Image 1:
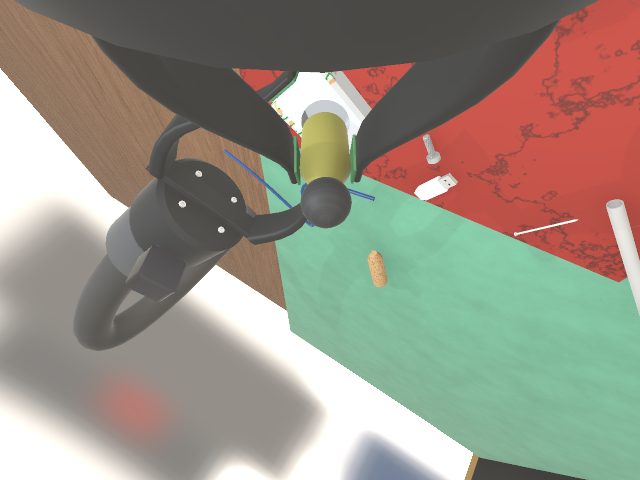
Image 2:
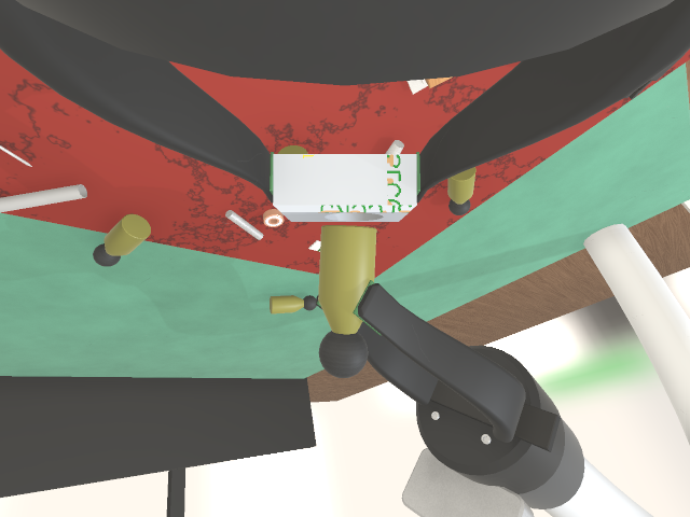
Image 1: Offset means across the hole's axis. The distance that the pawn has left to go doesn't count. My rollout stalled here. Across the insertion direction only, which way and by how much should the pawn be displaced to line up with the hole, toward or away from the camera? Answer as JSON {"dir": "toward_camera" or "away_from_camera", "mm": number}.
{"dir": "toward_camera", "mm": 2.8}
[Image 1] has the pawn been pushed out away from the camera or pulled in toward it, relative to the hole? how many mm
pushed out away from the camera, 2.8 mm
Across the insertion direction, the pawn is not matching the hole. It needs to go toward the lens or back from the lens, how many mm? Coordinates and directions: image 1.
Toward the lens, 2.8 mm.
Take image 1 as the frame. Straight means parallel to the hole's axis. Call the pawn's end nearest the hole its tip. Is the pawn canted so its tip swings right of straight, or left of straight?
Left
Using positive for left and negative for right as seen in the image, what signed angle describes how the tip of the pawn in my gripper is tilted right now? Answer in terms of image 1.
4°
